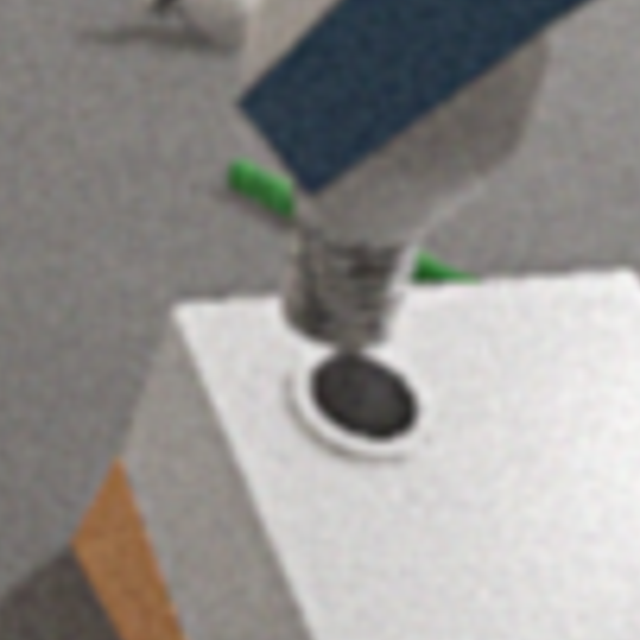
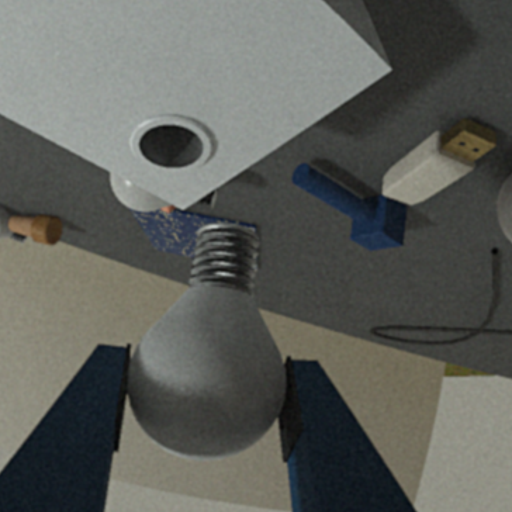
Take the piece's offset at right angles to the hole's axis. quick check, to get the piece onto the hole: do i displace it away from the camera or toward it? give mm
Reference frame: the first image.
away from the camera, 11 mm

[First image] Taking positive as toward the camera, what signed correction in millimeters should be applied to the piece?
-11 mm

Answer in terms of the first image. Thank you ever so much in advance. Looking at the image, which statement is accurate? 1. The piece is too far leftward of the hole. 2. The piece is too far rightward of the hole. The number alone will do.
1

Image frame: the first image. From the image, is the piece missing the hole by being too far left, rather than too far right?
Yes

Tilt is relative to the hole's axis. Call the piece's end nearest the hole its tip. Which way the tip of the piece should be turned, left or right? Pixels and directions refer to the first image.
It should be turned to the left.

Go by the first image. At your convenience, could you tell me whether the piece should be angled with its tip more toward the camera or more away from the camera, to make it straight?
Away
